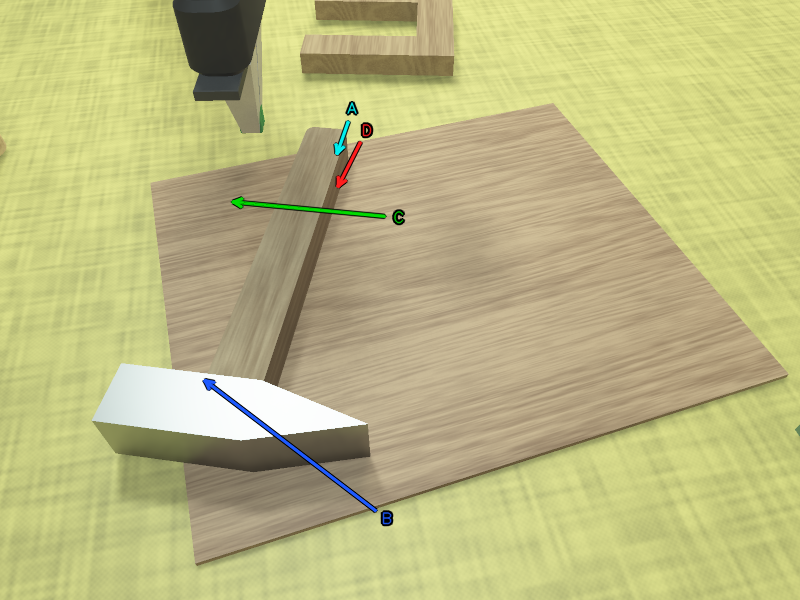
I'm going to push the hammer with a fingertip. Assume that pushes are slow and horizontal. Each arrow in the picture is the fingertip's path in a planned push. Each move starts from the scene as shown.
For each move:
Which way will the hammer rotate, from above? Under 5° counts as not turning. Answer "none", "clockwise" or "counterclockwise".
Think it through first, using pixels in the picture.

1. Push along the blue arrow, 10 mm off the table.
Center of mass: [226, 399]
Path: [375, 510] to [205, 380]
Looking along the push, its line passes 2 mm right of the center of mass.
The fingertip meets that side 44° from head-on, so it slides along it, and the force ends up right of the center of mass.
That turns it counterclockwise.
Answer: counterclockwise

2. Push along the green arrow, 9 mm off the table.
Center of mass: [226, 399]
Path: [384, 216] to [233, 202]
Looking along the push, its line passes 138 mm right of the center of mass.
Pushing on the right turns it counterclockwise.
Answer: counterclockwise
